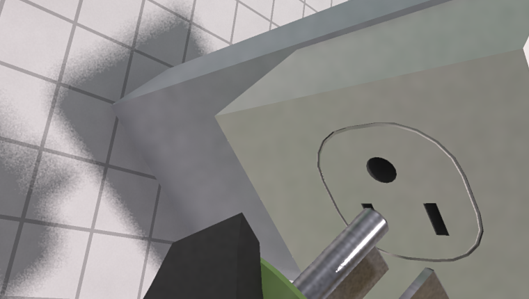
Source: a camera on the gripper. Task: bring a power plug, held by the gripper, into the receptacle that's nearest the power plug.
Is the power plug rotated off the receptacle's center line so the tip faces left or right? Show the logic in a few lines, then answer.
Tip at [393, 244]
10 mm back along its center line: [351, 290]
If it were straight, that would be at [367, 292]
The difference has a component of 13.9 px left
At about 7.29 px/mm, that's 13.9 / 7.29 = 1.9 mm
Its tail end leans asin(1.9 / 10) = 11° that way, so its tip points right
So: Right

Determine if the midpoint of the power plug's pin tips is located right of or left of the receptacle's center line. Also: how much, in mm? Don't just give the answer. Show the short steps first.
Tip at [393, 244], receptacle at [393, 196]
Gap along the axis ≈ 12.3 mm
Pushed straight in, it lands at [420, 196]
Its miss has a component of 23.6 px right
Scale that way ≈ 5.96 px/mm
Offset = 23.6 / 5.96 = 4.0 mm
So: Right, 4.0 mm

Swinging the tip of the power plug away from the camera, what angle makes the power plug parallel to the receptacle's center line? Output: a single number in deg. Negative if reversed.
18

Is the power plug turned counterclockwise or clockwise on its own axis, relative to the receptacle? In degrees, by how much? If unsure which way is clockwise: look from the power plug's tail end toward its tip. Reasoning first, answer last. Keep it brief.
Across its tip, its midline runs from [371, 206] to [414, 279]
Matched to the receptacle, that would run from [371, 206] to [414, 279]
So it's rolled about 0°
So: 0°

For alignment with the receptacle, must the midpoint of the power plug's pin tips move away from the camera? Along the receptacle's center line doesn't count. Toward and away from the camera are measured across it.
Yes

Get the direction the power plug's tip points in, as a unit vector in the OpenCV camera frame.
[0.72, -0.62, 0.31]

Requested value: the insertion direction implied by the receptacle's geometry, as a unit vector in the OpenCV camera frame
[0.56, -0.53, 0.64]

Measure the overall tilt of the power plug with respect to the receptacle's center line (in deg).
21°
